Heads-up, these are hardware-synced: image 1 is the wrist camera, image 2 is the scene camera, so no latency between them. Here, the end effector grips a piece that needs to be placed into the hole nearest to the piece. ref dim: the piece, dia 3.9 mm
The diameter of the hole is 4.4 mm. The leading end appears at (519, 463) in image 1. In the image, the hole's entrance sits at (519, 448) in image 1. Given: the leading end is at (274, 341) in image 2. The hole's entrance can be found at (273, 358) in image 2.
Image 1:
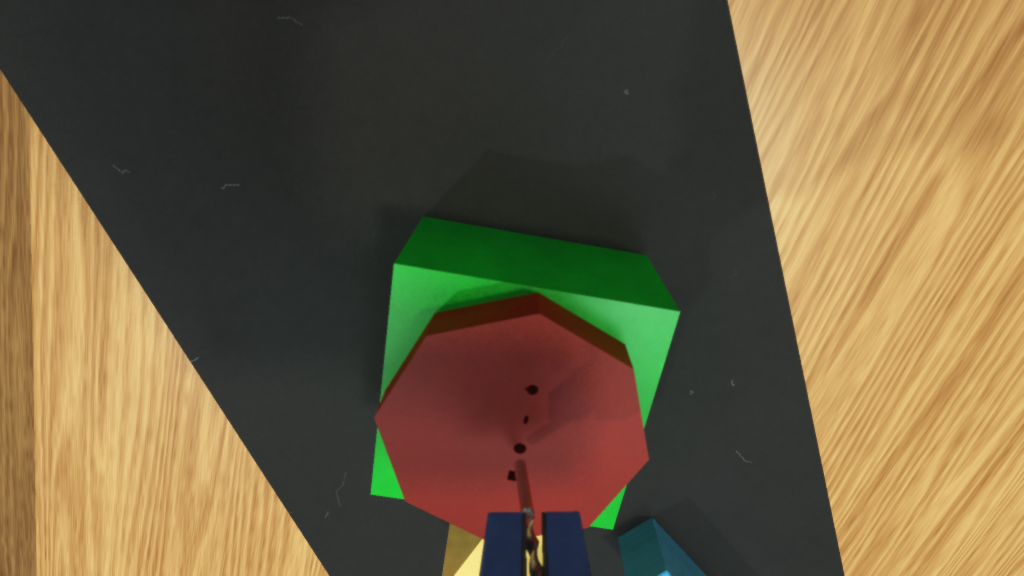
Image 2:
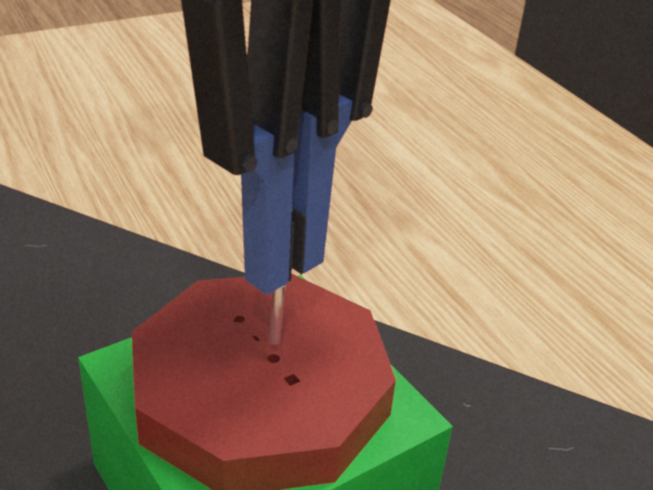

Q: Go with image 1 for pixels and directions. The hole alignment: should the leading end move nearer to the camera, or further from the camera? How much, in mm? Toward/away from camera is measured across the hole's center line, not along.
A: 0 mm
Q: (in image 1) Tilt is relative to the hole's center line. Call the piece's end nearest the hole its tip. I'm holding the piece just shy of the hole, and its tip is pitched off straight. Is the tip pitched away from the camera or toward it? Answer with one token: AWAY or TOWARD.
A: AWAY
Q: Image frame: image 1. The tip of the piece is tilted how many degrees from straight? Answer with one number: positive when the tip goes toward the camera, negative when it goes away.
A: -3°
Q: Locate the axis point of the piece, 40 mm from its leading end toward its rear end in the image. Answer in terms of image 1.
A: (534, 556)
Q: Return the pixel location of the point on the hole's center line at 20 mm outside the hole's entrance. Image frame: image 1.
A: (519, 489)
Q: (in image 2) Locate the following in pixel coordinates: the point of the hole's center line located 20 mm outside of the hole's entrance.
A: (275, 314)
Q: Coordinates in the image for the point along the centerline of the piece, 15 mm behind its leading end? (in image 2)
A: (277, 305)
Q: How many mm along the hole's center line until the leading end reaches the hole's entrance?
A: 8 mm
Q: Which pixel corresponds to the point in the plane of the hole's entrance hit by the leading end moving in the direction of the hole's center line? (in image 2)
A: (273, 358)
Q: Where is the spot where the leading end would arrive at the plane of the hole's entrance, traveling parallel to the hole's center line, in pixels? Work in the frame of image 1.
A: (519, 448)
